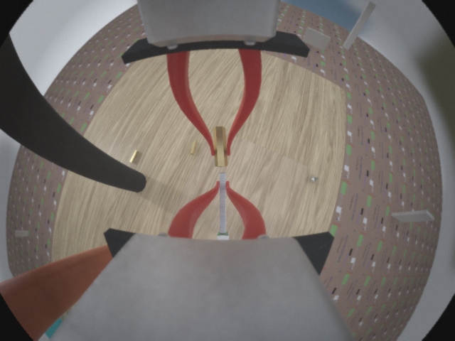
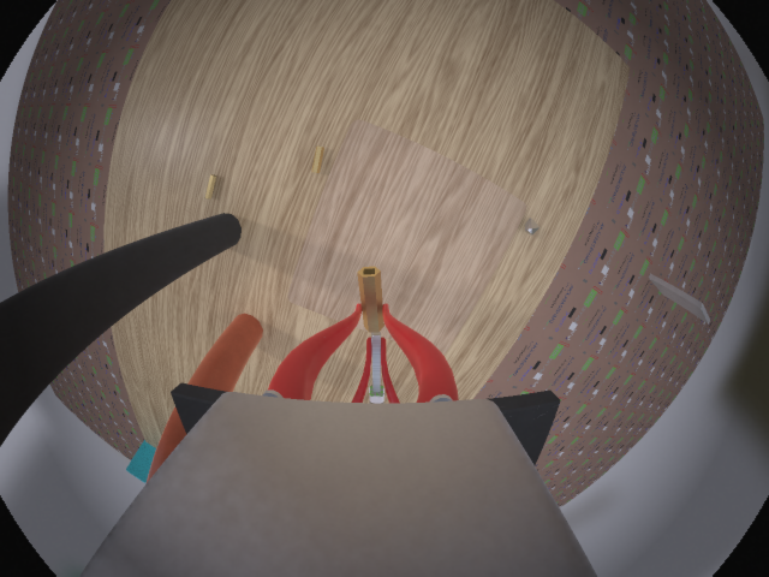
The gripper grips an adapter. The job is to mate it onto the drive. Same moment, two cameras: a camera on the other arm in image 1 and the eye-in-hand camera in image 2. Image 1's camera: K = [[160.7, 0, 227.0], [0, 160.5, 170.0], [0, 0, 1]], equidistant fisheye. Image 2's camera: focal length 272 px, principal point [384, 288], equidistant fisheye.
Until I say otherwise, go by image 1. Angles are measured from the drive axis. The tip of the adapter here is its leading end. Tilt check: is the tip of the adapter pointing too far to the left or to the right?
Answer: right
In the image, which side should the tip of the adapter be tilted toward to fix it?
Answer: Left
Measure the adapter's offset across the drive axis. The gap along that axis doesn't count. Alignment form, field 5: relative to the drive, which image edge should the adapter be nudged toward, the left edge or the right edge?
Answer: Right edge
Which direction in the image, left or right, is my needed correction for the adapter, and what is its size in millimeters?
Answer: Right, 1.2 mm
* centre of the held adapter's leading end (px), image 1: [221, 166]
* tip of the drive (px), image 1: [222, 172]
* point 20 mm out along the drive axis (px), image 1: [222, 153]
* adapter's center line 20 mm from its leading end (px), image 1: [220, 147]
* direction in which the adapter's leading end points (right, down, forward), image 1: [0.06, 1.00, -0.04]
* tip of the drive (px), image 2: [376, 333]
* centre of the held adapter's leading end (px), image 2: [374, 326]
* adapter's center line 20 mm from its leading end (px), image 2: [371, 302]
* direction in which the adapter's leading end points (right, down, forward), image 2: [0.05, 0.83, 0.55]
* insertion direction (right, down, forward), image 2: [-0.01, 0.83, 0.55]
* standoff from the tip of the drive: 6.1 mm
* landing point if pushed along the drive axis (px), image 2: [374, 333]
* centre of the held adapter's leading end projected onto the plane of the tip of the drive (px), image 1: [221, 172]
